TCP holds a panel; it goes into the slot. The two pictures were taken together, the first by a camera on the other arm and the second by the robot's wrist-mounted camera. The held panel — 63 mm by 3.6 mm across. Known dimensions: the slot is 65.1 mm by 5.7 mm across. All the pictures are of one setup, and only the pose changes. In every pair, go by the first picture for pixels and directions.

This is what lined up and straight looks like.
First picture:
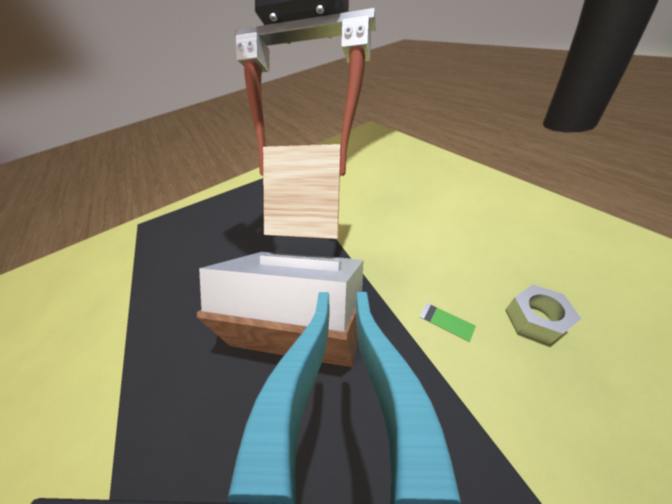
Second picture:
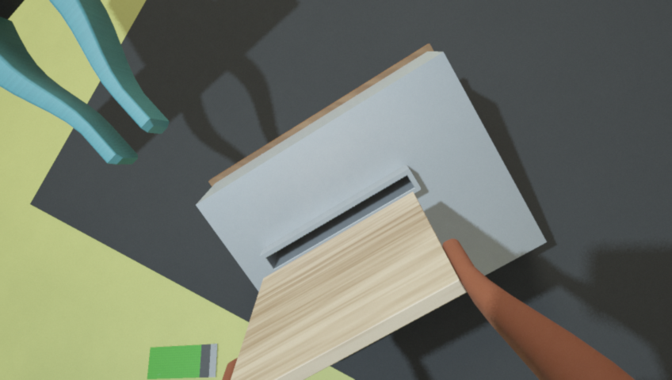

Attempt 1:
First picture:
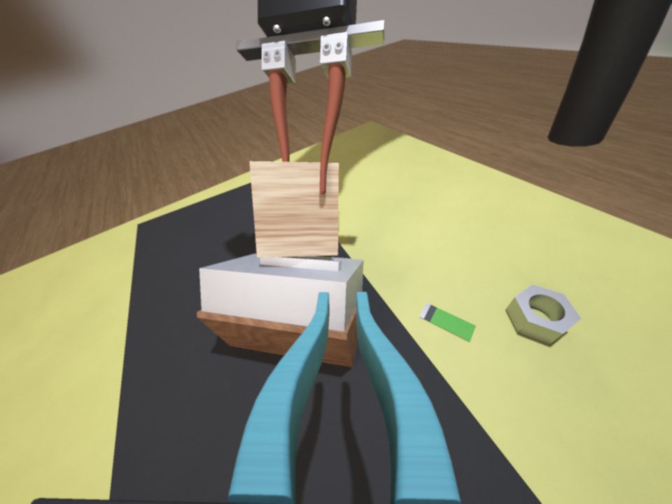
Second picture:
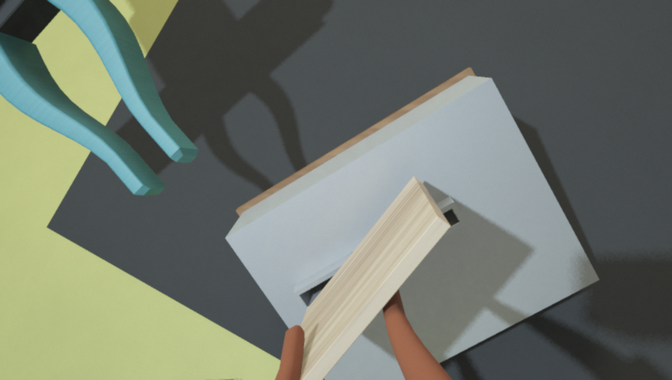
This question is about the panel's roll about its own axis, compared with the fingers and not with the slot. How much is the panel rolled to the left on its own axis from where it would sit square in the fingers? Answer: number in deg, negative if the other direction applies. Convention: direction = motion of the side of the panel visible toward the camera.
-21
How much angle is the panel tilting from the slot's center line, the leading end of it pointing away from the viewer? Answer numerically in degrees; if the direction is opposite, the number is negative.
6
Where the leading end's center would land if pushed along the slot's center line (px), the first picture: [298, 259]
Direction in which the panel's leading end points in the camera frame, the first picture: [-0.01, 0.97, 0.26]

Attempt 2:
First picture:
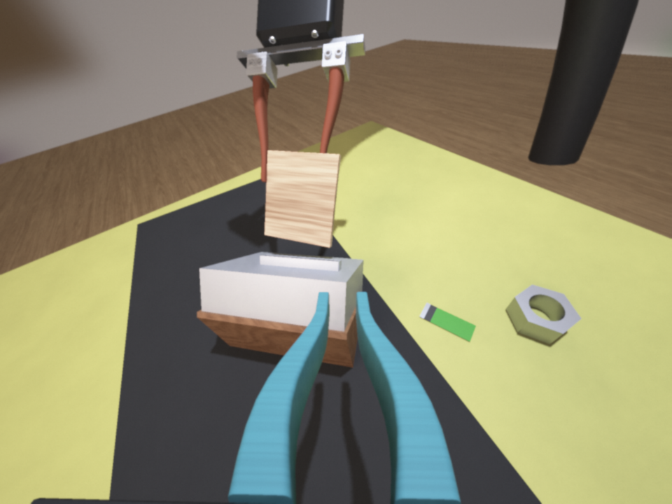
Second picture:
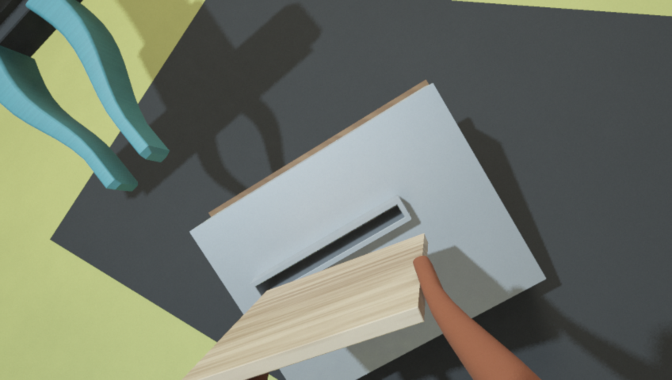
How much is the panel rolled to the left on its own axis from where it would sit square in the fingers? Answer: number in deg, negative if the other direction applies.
8
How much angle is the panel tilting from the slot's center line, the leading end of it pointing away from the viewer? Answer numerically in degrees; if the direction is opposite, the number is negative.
6
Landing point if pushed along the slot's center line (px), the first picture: [296, 256]
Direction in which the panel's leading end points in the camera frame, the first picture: [-0.11, 0.96, 0.24]
